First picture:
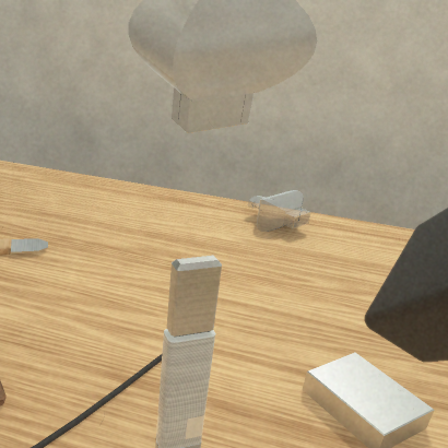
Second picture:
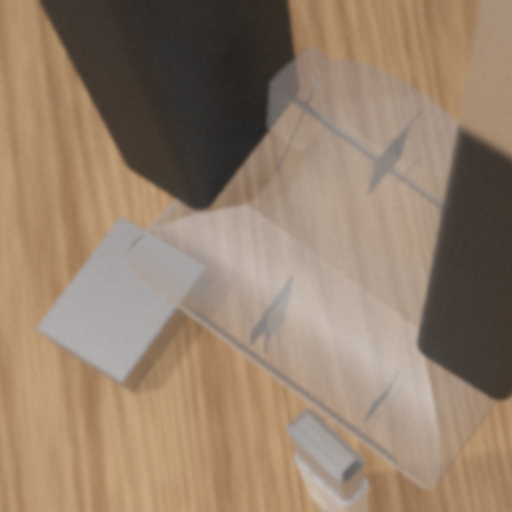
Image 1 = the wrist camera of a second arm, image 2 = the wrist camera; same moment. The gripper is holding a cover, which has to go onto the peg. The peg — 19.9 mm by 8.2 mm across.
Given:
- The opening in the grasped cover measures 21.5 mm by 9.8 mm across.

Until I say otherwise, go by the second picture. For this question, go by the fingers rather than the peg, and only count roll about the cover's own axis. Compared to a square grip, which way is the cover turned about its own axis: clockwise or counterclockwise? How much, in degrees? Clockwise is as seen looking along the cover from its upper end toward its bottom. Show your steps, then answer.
Across its bottom, its midline runs from (269, 326) to (385, 411)
Square in the fingers, that would run from (267, 327) to (386, 409)
So it's rolled about 2° clockwise
Final answer: clockwise, 2 degrees
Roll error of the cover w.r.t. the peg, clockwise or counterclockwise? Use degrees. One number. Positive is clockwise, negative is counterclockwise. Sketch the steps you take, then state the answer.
Across its bottom, its midline runs from (269, 326) to (385, 411)
Matched to the peg, that would run from (276, 319) to (379, 418)
So it's rolled about 8° counterclockwise
Final answer: -8
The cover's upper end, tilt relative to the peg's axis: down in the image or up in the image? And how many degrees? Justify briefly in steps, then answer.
Bottom at (327, 368)
50 mm back along its center line: (381, 185)
If it were straight, that would be at (305, 222)
The difference has a component of 42.0 px up in the image
At about 8.62 px/mm, that's 42.0 / 8.62 = 4.9 mm
Its upper end leans asin(4.9 / 50) = 6° that way, so its bottom points down in the image
Final answer: up, 6 degrees
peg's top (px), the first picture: (197, 259)
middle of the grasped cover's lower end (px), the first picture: (209, 121)
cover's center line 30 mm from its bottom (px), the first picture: (222, 28)
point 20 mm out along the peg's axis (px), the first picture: (201, 213)
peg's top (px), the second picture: (324, 442)
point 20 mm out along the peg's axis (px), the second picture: (320, 422)
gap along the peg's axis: 55.9 mm
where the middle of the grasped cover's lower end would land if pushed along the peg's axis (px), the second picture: (337, 440)
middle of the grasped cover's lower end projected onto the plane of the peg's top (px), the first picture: (195, 263)
